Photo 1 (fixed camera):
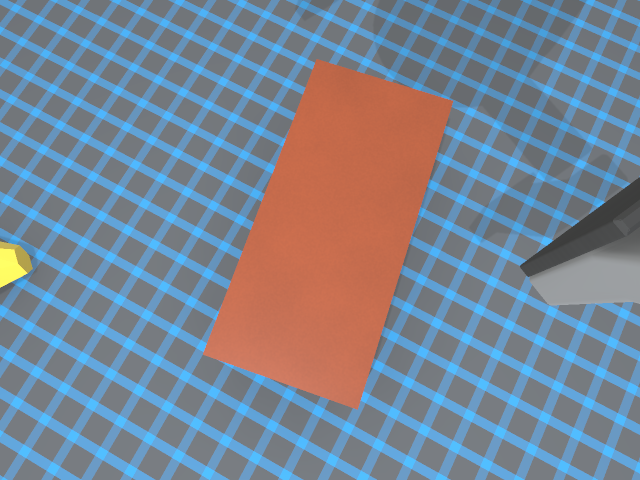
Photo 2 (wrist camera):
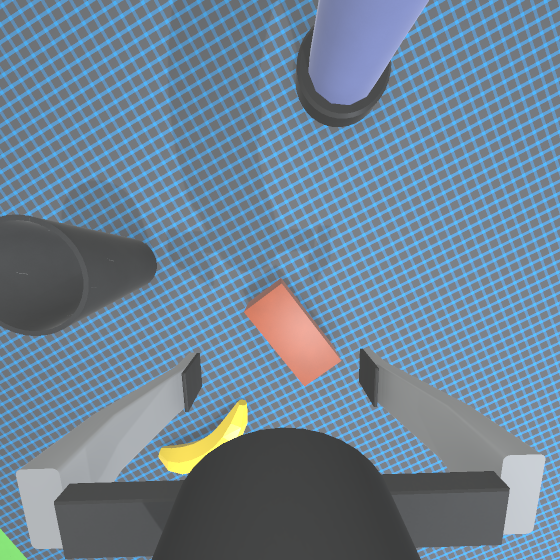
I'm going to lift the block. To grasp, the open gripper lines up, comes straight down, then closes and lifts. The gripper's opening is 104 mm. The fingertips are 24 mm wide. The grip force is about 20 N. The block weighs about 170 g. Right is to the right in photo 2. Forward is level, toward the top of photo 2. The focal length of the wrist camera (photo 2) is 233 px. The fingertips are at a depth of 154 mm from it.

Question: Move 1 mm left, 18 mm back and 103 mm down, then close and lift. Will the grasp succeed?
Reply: No

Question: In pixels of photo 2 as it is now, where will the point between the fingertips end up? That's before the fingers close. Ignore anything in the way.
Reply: (278, 333)

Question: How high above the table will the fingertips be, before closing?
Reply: 19 mm

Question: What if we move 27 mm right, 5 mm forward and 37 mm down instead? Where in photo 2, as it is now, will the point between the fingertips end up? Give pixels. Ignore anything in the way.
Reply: (313, 337)

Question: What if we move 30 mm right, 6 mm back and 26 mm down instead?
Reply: (318, 356)

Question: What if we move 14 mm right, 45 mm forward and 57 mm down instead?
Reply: (295, 284)

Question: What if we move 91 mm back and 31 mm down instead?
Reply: (279, 448)

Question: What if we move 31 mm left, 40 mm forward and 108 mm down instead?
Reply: (250, 281)

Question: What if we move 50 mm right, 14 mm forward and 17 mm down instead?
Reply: (349, 335)

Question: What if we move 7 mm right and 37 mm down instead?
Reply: (288, 343)

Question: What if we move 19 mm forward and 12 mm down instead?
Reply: (280, 333)
